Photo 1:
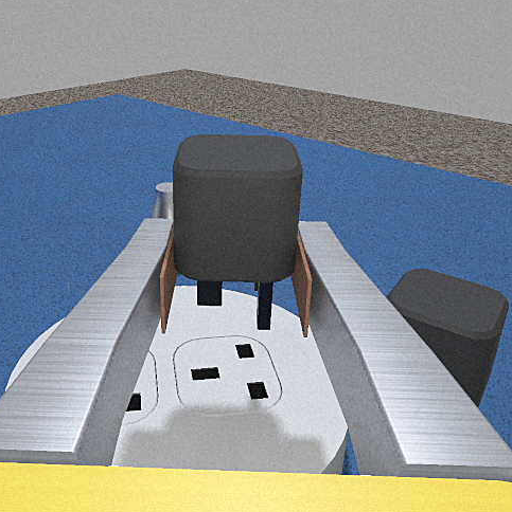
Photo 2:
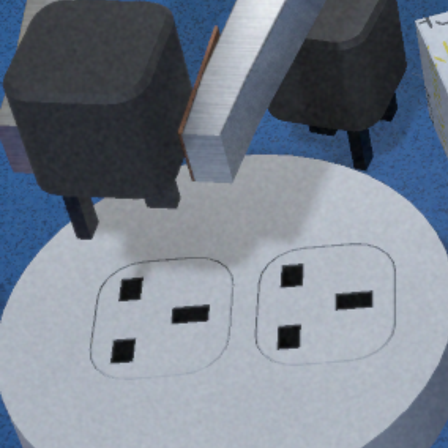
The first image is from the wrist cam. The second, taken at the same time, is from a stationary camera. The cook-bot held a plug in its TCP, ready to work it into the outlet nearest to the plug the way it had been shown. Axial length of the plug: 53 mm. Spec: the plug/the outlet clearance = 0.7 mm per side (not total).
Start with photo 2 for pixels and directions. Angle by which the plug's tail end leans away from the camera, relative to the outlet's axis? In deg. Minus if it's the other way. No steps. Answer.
0
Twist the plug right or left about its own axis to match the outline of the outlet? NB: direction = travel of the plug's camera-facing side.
Right
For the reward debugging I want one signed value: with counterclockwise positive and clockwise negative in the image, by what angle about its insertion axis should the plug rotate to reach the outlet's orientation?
11°
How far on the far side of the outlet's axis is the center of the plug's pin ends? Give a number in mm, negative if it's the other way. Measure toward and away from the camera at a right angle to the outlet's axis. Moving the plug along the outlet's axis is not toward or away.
8
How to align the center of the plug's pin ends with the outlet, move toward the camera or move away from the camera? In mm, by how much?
Toward, 8 mm
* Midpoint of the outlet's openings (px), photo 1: (225, 371)
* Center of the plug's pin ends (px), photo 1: (232, 304)
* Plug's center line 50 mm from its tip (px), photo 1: (237, 159)
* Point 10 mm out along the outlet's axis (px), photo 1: (226, 349)
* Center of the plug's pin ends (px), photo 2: (136, 202)
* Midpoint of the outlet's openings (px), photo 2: (162, 316)
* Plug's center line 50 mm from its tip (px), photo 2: (90, 54)
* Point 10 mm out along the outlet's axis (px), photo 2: (154, 291)
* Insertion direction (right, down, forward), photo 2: [0.08, 0.69, 0.72]
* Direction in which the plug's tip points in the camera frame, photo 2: [0.08, 0.69, 0.72]
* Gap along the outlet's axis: 35 mm
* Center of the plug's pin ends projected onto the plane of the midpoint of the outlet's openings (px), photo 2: (164, 294)
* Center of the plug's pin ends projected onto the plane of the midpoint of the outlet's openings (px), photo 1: (229, 386)
